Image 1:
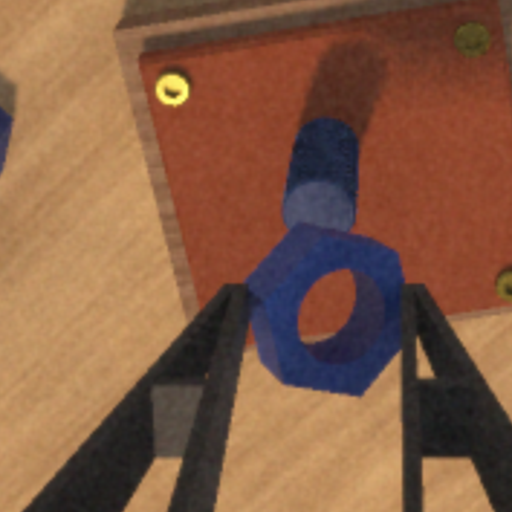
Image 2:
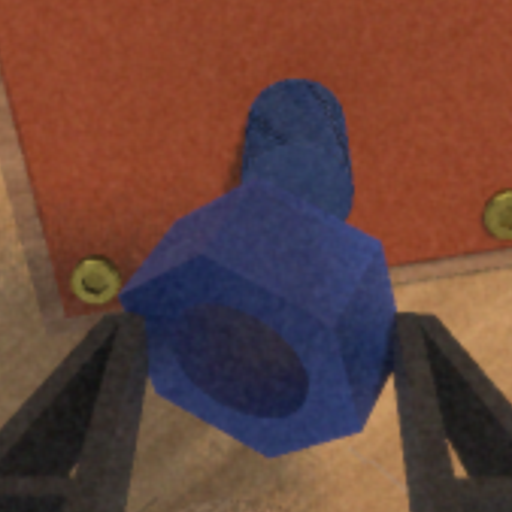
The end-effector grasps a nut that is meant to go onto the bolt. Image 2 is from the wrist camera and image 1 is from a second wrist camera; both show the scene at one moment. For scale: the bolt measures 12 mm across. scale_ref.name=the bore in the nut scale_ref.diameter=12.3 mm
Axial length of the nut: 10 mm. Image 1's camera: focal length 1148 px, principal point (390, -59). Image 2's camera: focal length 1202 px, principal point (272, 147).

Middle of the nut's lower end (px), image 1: (315, 297)
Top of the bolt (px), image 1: (318, 213)
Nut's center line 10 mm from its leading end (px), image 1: (341, 316)
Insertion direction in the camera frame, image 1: [0.00, -0.28, 0.96]
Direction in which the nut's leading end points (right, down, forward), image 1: [-0.41, 0.03, 0.91]
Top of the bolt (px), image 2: (297, 197)
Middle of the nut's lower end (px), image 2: (290, 279)
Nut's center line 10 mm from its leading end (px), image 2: (238, 360)
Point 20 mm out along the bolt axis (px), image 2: (298, 286)
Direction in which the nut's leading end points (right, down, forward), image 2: [0.42, -0.57, 0.71]
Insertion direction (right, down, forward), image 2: [0.01, -0.35, 0.94]
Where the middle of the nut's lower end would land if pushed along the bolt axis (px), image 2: (289, 186)
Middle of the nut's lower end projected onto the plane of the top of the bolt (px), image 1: (323, 219)
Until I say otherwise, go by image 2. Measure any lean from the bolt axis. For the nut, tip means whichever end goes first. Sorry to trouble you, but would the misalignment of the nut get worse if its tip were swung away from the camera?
No
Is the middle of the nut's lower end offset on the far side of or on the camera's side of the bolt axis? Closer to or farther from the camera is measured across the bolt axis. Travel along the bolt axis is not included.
Camera's side
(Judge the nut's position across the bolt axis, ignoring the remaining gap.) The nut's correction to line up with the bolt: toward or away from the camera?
Away
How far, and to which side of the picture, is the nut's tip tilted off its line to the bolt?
24.5° to the right
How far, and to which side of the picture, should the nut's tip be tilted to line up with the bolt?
24.5° to the left
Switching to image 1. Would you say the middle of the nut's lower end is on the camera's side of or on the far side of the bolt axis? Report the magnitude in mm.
Far side, 1.1 mm
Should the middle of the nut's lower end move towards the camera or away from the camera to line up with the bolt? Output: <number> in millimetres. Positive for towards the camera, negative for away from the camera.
1.1
